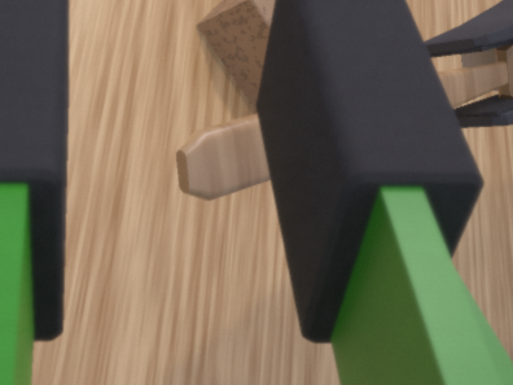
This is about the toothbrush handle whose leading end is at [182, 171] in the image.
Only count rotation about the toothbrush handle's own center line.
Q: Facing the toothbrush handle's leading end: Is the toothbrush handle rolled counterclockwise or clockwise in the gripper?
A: clockwise
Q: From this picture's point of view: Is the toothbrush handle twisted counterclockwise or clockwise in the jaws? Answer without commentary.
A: clockwise
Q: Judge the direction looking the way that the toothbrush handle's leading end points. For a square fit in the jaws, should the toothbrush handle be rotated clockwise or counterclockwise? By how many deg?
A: 8.6 degrees clockwise
